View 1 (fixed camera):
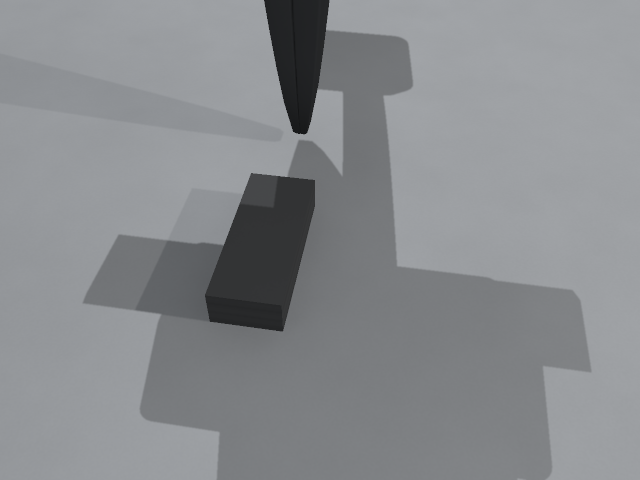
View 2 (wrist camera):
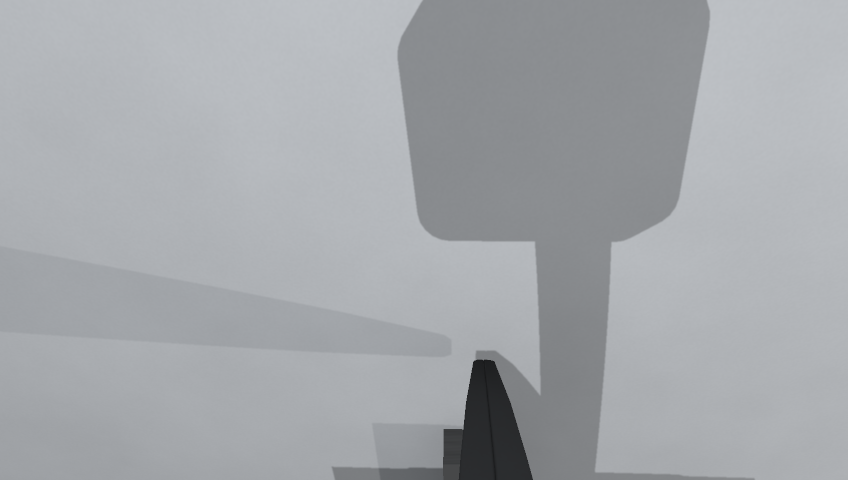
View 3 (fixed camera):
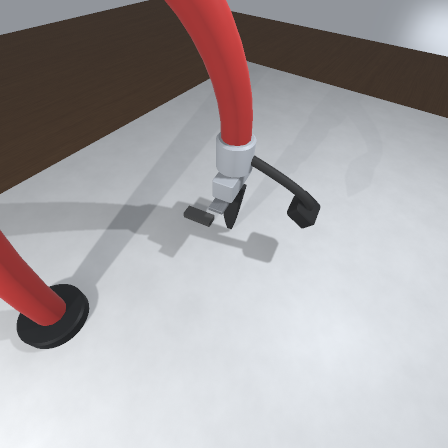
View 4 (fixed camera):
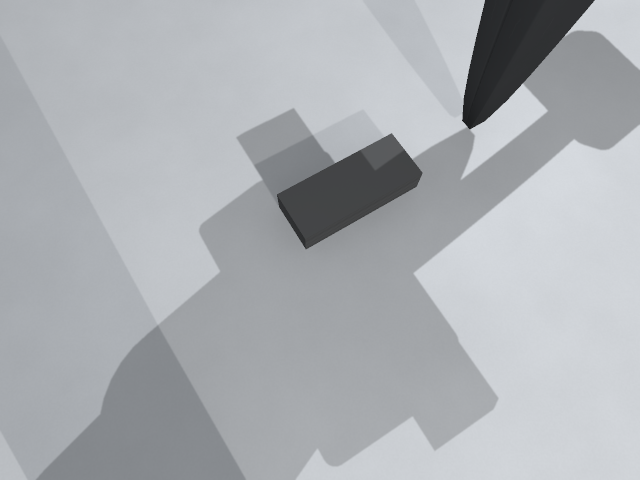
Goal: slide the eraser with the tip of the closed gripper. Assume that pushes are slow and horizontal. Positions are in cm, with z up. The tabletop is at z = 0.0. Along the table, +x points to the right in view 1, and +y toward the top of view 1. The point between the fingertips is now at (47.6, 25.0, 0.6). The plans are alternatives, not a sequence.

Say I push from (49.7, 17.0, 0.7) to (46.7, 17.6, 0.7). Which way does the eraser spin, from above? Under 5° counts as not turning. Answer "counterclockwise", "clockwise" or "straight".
clockwise

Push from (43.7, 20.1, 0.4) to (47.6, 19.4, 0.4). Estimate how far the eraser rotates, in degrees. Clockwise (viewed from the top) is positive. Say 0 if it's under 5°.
38

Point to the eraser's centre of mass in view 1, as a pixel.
(265, 246)

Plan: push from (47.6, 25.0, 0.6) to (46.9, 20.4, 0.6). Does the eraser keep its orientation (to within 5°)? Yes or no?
Yes

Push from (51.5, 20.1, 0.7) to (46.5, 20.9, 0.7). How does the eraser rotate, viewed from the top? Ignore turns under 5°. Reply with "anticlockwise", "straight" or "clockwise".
anticlockwise

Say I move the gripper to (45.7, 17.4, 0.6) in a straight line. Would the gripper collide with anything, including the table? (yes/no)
yes

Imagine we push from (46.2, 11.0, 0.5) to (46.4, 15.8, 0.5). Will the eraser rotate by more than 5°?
No

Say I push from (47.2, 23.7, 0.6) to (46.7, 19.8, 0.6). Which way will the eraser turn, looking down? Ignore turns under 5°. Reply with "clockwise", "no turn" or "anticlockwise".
no turn

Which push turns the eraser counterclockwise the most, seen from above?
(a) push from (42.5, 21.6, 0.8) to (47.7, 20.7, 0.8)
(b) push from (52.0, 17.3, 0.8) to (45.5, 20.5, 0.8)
(b)
